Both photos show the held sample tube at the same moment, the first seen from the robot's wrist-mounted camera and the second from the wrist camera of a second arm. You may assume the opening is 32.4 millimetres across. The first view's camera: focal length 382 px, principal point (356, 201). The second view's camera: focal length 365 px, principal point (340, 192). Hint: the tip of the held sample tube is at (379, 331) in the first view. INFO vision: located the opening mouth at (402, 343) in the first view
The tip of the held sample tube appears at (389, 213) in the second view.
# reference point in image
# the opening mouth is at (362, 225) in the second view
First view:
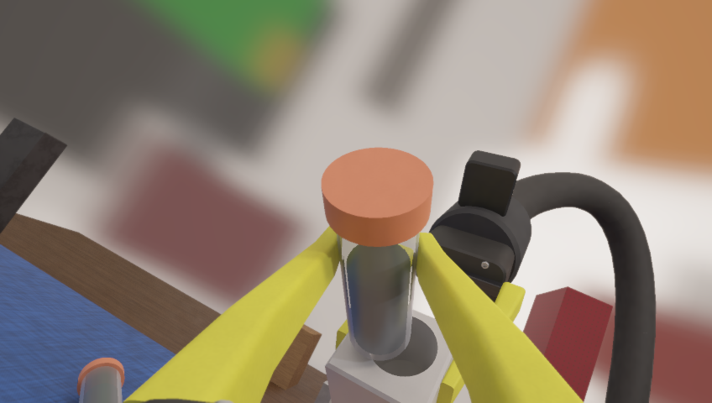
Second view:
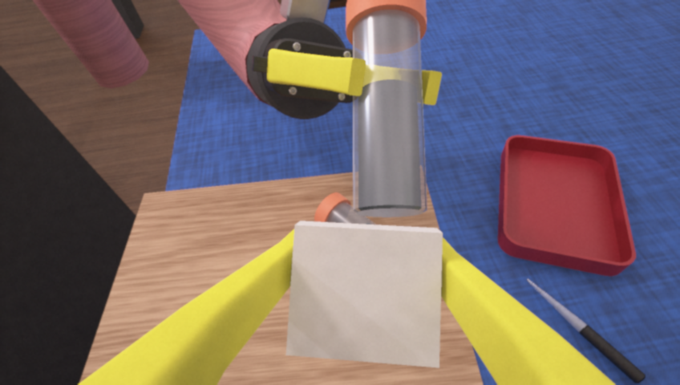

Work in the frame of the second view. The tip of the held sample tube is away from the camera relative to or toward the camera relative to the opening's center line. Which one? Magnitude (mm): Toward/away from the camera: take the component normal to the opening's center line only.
Away, 3.0 mm
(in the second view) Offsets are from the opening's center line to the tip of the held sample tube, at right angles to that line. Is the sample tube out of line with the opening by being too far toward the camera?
No
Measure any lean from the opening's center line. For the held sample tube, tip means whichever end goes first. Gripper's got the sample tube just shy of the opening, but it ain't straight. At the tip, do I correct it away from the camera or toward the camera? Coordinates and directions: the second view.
Away
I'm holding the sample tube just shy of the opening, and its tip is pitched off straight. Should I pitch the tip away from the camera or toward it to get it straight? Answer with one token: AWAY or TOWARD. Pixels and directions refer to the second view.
AWAY
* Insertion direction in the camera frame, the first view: [0.06, 0.81, 0.59]
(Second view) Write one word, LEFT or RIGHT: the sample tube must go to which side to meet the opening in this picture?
LEFT
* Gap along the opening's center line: 5.4 mm
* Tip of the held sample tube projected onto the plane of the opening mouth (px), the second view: (389, 226)
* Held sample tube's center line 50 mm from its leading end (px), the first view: (378, 263)
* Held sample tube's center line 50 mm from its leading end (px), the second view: (387, 94)
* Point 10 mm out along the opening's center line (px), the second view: (363, 199)
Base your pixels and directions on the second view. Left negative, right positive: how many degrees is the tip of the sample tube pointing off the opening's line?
3.3°
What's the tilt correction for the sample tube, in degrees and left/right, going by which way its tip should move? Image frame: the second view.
3.3° left
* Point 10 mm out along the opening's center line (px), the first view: (402, 330)
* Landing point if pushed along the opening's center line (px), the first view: (379, 338)
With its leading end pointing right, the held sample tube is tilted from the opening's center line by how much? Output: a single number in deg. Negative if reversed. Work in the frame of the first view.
-0.7
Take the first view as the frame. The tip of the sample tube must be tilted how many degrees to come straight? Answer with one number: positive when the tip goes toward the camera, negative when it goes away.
+5.6°
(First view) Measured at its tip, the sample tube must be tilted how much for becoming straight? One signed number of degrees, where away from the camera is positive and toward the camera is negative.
-5.6°
